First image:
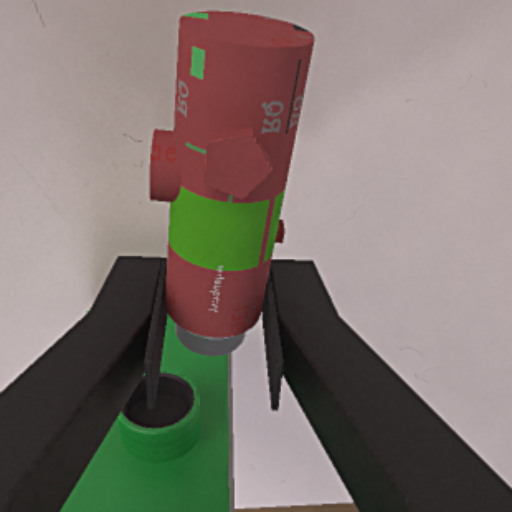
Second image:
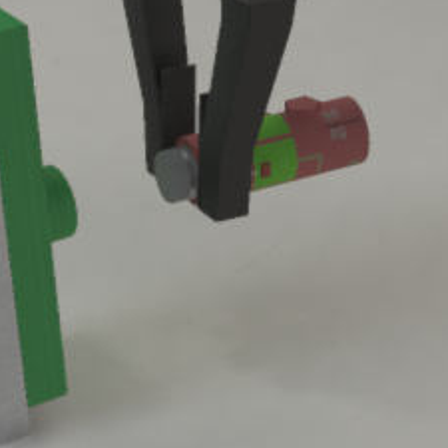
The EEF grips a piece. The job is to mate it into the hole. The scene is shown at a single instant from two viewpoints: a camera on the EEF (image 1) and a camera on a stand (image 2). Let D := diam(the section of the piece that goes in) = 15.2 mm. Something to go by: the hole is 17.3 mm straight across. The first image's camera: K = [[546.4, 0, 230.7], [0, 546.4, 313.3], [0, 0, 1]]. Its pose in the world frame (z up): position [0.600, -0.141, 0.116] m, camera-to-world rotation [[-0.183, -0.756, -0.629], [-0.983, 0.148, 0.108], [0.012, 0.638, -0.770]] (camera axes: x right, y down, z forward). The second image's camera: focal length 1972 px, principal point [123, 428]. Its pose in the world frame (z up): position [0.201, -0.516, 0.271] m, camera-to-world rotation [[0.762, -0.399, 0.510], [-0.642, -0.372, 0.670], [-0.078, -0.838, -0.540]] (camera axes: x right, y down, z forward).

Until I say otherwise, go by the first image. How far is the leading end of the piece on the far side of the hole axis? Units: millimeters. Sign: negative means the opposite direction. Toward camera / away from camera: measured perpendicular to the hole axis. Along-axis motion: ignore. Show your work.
The first image: leading end at [210, 332], hole at [157, 399]
The second image: leading end at [164, 178], hole at [60, 200]
Let g be the gap along the axis, d the offset away from the first image's camera, and s the offset to the right in the first image
s ≈ 13.3 mm
In the first image it looks 12.6 mm out along the axis: 0.67 g + 0.74 d - 0.05 s = 12.6
In the second image it looks 29.8 mm out along the axis: 0.93 g - 0.21 d + 0.31 s = 29.8
Solving: g = 26.3 mm, d = -5.9 mm
So: -5.9

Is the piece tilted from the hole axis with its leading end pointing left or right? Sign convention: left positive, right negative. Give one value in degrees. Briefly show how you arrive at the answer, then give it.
Leading end at [210, 332]
50 mm back along its center line: [238, 99]
If it were straight, that would be at [205, 97]
The difference has a component of 32.9 px right
At about 6.25 px/mm, that's 32.9 / 6.25 = 5.3 mm
Its rear end leans asin(5.3 / 50) = 6° that way, so its leading end points left
So: 6

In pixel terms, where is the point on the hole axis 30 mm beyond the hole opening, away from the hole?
[146, 307]

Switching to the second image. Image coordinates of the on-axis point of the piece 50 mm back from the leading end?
[321, 138]

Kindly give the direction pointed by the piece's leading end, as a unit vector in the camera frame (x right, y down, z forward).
[-0.92, 0.27, -0.29]

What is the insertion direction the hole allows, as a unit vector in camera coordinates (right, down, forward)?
[-0.87, 0.32, -0.37]

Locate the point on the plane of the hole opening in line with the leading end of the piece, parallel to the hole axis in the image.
[82, 204]

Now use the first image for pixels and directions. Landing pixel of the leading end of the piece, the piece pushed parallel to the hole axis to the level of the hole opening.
[211, 412]
